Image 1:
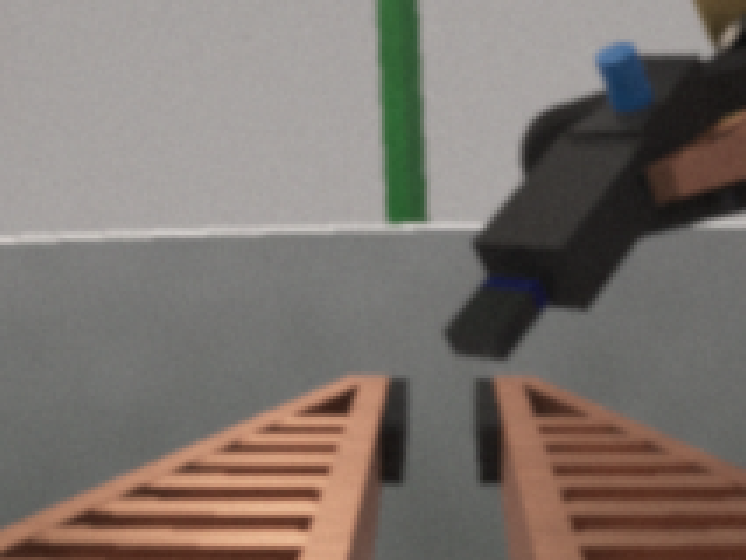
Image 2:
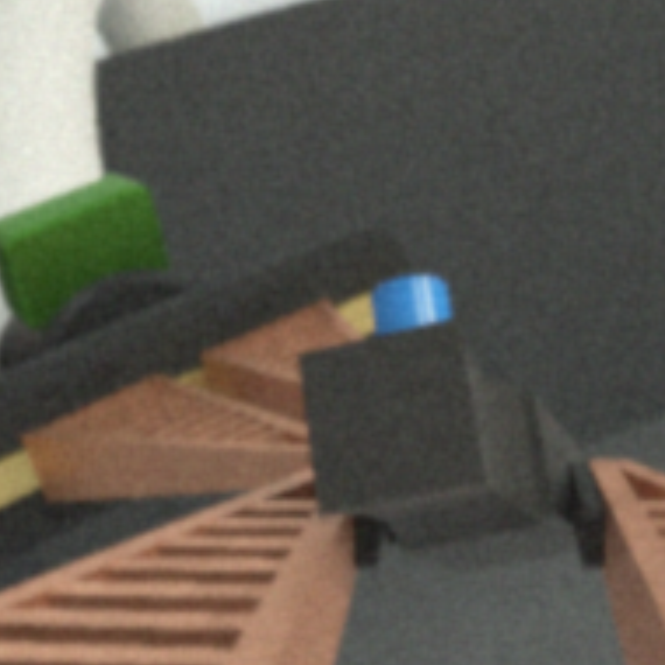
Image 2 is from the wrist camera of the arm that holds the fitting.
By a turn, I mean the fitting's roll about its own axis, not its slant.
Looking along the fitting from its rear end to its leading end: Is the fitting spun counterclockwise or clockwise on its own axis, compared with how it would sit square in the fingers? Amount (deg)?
Counterclockwise, 9°
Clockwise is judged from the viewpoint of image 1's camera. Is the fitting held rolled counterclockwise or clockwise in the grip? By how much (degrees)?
Clockwise, 9°
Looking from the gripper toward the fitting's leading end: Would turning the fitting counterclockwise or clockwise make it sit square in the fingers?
Clockwise
